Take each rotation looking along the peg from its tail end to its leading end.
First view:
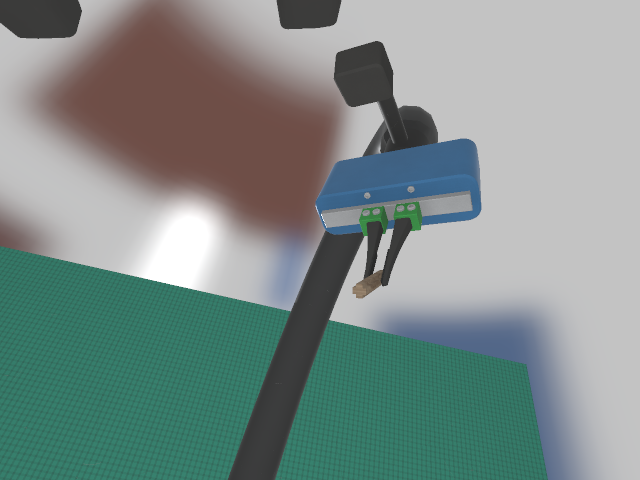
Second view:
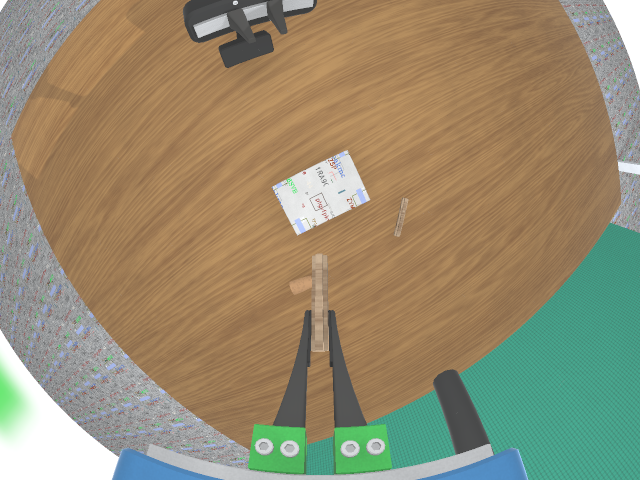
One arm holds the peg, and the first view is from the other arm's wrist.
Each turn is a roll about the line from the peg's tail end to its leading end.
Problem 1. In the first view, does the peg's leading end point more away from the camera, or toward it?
Toward

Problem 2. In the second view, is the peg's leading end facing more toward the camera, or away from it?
Away
